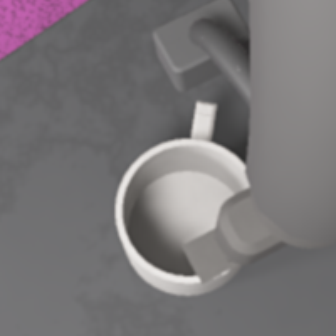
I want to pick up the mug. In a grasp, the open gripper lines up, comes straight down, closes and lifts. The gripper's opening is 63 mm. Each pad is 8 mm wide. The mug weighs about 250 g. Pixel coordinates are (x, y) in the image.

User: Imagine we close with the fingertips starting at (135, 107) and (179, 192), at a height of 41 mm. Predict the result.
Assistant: It's held firmly, and lifts cleanly.
